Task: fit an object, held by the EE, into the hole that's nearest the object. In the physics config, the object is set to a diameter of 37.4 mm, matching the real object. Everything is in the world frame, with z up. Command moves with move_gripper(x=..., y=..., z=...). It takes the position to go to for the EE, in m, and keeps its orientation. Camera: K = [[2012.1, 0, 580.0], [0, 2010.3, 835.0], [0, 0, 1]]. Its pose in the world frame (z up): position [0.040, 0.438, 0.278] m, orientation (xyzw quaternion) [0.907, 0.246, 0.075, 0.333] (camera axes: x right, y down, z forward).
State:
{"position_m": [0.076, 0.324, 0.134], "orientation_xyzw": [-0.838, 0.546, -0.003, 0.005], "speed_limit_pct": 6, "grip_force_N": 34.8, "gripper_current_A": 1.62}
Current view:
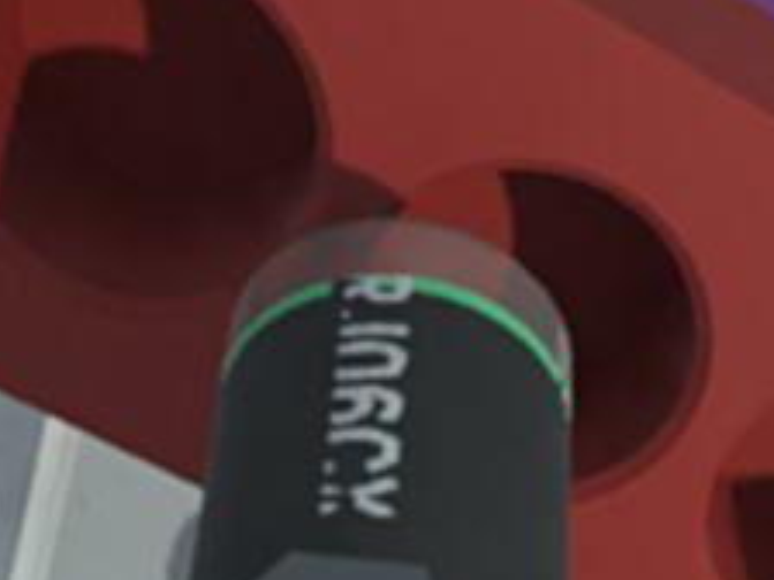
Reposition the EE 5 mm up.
move_gripper(x=0.076, y=0.324, z=0.139)
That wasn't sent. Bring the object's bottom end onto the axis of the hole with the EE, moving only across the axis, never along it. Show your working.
Now at [0.076, 0.324, 0.134]
Move by [0.014, 0.002, 0.000]
x: 0.076 + 0.014 = 0.090
y: 0.324 + 0.002 = 0.326
z: 0.134 + 0.000 = 0.134
So: move_gripper(x=0.090, y=0.326, z=0.134)
